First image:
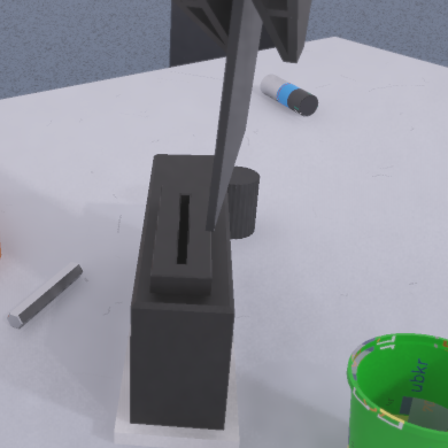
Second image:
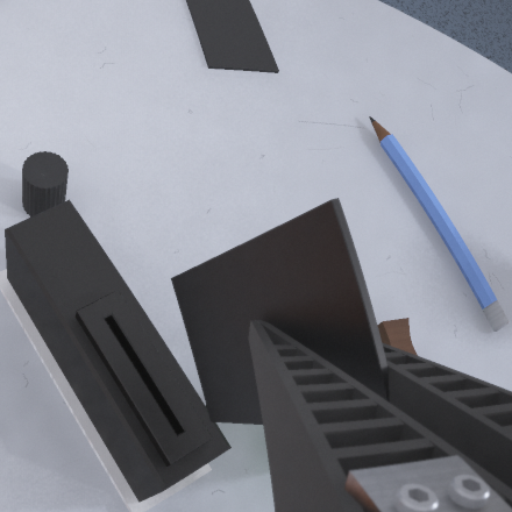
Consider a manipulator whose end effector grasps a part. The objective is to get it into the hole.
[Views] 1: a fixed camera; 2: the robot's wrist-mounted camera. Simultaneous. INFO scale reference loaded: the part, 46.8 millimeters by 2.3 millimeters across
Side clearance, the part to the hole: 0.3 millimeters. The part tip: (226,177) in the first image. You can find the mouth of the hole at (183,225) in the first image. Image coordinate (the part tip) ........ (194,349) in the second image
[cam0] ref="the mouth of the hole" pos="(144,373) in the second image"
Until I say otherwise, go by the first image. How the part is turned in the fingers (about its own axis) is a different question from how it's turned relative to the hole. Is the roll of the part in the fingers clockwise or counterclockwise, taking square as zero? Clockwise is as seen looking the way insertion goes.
counterclockwise
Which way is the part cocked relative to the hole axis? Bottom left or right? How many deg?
left, 2°
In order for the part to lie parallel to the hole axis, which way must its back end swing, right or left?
left
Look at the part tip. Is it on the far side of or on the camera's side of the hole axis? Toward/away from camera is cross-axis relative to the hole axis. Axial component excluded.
camera's side
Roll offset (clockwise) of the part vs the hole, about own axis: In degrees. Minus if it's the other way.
12
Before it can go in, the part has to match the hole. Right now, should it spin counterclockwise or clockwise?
counterclockwise
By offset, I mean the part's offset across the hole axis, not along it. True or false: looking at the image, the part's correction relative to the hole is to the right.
False
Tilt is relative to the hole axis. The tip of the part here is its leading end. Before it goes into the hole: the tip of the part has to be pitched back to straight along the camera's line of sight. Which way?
Toward the lens
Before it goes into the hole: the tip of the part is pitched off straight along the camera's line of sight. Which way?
Away from the lens
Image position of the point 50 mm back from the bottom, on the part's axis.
(248,23)
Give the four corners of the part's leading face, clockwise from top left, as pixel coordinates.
(238,129), (245,130), (213,232), (205,230)
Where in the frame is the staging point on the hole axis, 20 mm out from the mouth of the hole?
(186,166)
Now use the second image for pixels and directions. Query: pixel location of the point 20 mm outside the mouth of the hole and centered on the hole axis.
(156,354)
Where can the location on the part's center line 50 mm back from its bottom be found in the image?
(284,331)
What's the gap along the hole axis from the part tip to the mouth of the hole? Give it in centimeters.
1.9 cm
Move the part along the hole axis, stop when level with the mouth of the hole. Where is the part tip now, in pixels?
(180,367)
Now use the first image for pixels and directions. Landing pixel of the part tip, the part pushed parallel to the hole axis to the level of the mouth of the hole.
(222,233)
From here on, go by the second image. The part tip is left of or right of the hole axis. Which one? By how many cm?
right, 1.3 cm
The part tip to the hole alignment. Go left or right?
left
